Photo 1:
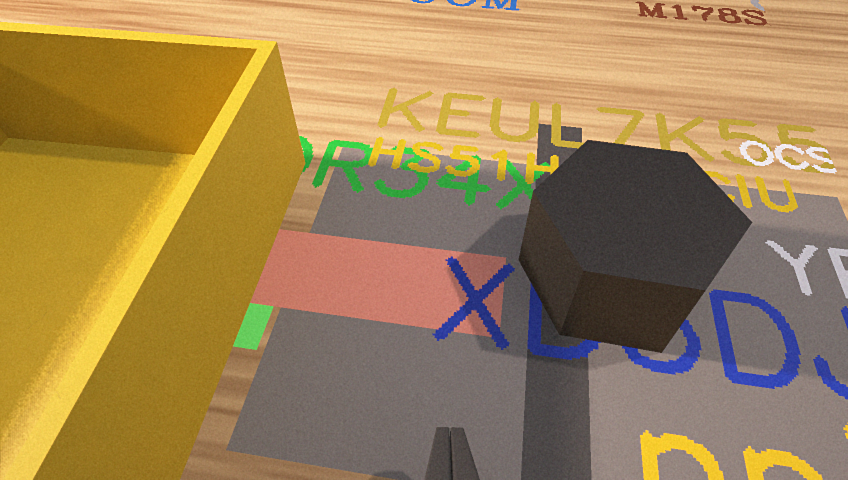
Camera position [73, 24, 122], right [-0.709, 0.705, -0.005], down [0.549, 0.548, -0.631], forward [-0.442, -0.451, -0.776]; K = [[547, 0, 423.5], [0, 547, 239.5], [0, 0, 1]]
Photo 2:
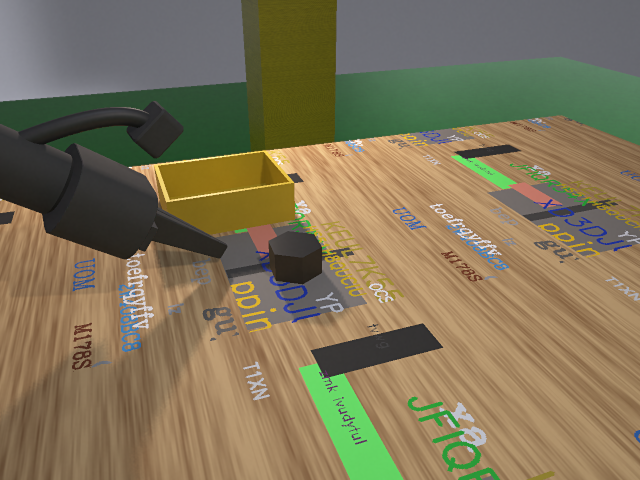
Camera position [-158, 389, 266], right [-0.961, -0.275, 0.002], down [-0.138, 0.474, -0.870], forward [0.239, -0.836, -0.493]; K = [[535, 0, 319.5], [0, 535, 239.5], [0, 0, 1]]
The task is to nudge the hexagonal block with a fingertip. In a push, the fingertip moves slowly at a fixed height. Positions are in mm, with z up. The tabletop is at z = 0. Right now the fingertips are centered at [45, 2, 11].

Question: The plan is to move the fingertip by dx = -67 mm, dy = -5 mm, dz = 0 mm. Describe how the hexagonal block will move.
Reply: It slides along with almost no turn.

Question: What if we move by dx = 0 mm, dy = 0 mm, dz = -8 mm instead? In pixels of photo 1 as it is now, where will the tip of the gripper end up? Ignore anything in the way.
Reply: [447, 468]

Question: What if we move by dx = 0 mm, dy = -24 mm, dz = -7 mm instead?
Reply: [370, 388]
